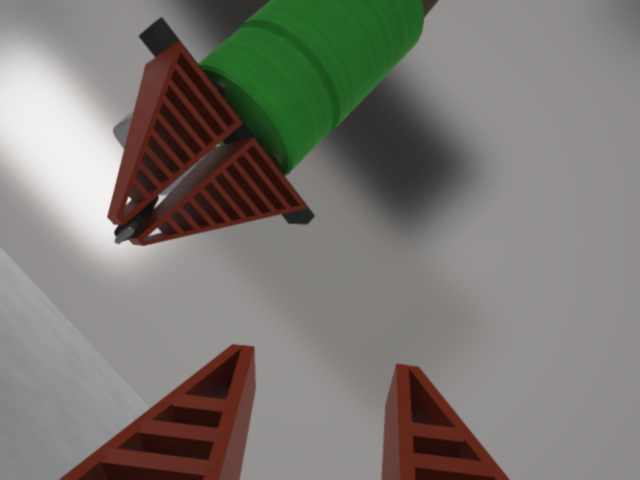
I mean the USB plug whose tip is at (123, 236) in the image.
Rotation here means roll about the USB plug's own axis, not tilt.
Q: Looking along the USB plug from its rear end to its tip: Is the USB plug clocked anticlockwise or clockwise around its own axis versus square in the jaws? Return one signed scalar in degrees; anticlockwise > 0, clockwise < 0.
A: -3

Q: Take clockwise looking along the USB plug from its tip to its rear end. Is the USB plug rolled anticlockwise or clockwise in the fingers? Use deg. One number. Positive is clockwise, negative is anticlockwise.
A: -3

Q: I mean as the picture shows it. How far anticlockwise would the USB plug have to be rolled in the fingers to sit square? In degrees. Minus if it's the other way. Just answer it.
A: -3
